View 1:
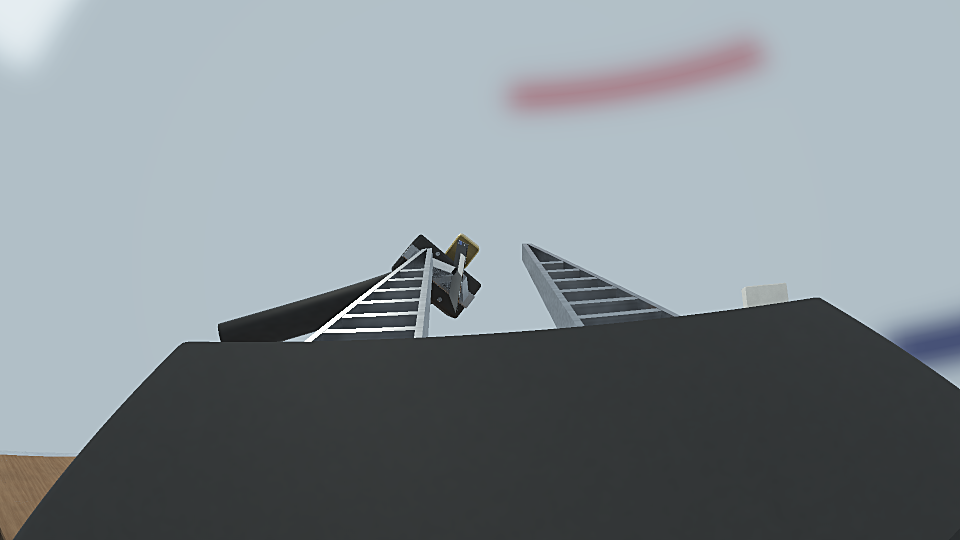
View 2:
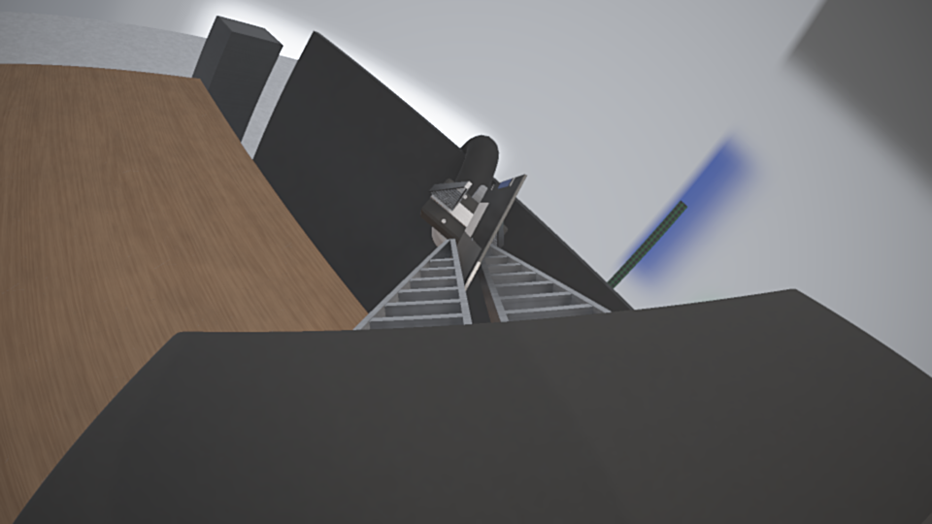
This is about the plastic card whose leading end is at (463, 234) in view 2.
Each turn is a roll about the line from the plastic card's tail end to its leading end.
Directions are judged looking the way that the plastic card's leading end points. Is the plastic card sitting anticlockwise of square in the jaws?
No
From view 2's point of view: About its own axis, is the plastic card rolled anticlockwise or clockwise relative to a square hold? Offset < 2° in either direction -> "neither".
Clockwise
